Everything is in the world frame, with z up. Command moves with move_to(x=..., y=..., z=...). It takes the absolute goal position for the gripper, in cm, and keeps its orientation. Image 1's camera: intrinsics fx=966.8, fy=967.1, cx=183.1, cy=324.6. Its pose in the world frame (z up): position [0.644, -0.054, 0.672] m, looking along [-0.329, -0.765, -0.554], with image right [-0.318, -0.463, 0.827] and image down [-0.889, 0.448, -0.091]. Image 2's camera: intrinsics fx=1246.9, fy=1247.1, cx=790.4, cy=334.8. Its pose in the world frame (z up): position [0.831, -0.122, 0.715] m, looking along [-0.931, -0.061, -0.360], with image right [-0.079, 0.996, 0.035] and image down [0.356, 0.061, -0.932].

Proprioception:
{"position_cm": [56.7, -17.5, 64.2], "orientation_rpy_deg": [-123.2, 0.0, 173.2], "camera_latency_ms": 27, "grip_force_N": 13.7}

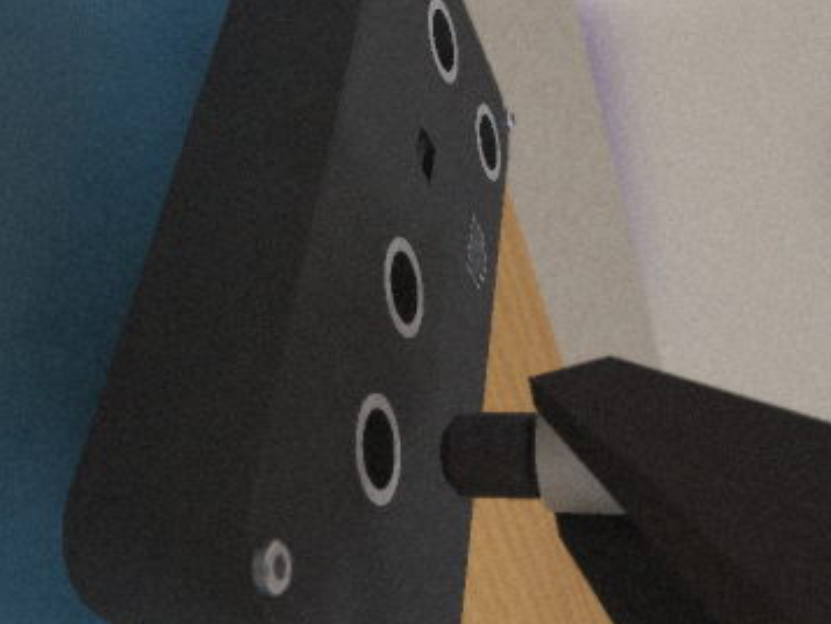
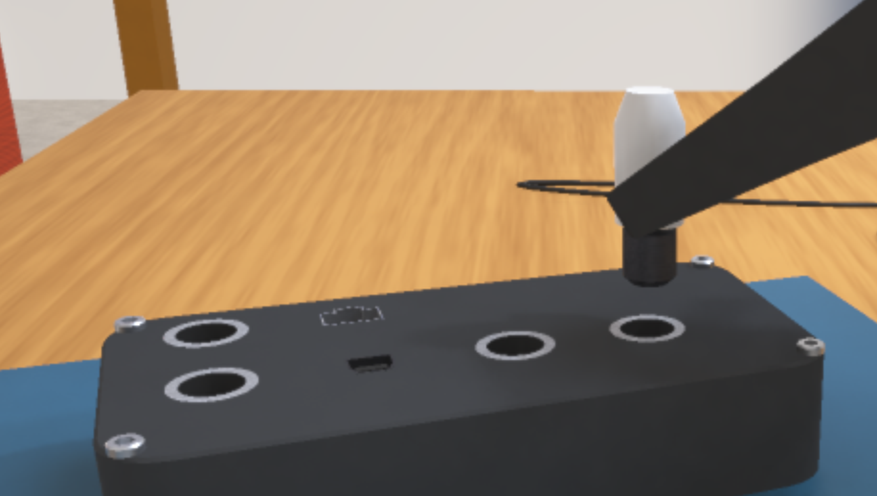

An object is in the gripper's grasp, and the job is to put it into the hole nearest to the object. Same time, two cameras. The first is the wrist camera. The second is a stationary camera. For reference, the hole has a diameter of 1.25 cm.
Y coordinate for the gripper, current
-17.5
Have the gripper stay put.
move_to(x=56.7, y=-17.5, z=64.2)
